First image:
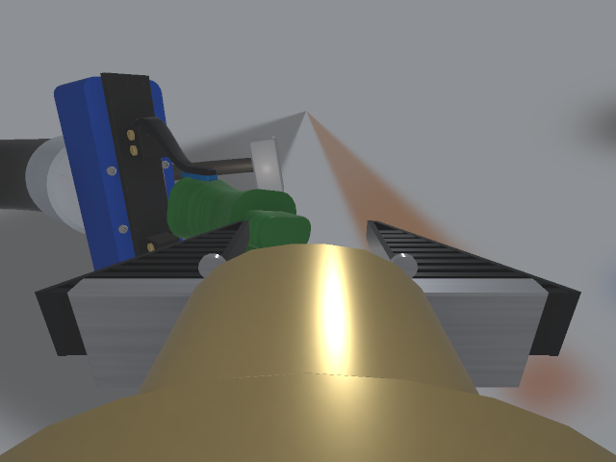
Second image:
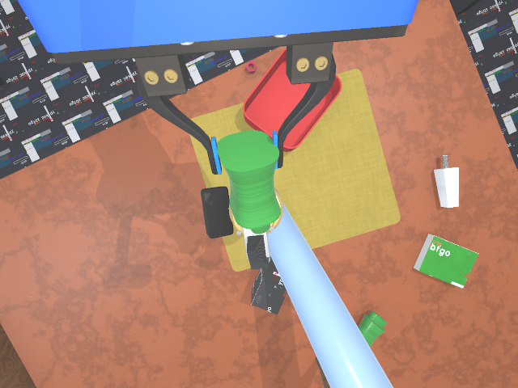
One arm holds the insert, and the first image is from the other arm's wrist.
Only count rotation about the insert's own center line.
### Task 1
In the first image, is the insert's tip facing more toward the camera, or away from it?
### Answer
toward
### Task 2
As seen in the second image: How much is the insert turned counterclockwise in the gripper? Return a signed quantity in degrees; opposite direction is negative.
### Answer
14.0
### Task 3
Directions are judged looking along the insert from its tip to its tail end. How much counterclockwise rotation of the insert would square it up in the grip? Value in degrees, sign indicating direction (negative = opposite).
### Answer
14.0
